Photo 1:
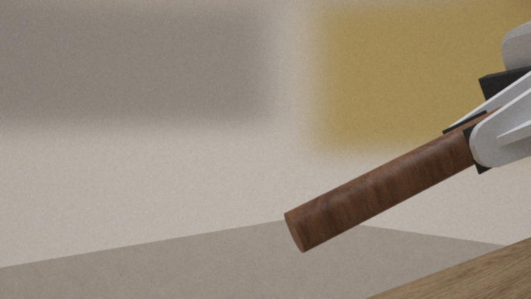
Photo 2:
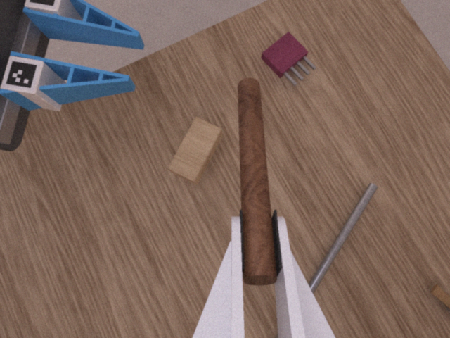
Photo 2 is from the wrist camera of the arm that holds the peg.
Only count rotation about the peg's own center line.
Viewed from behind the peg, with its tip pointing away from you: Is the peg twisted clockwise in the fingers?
No
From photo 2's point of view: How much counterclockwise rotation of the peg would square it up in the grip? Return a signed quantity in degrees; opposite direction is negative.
-5
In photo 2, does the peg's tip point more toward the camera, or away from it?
Away
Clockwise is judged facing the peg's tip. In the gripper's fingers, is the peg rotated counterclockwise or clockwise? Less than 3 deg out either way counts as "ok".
Clockwise
